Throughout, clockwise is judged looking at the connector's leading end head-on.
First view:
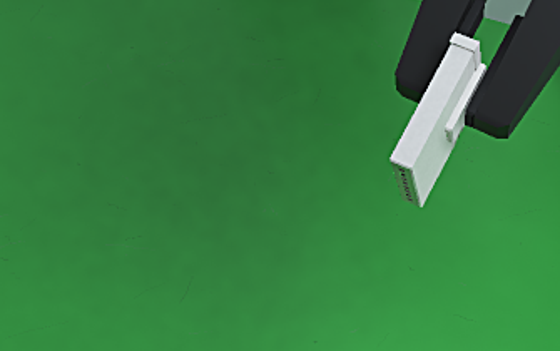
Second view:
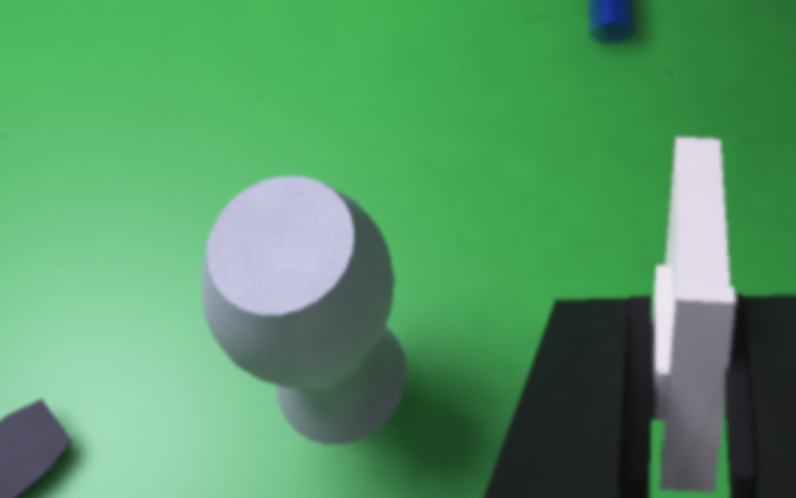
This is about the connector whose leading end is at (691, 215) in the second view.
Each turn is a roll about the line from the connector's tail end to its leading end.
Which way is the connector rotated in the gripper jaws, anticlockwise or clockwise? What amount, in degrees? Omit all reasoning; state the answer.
anticlockwise, 5.2°
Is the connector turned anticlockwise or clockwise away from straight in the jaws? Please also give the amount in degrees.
anticlockwise, 5.2°
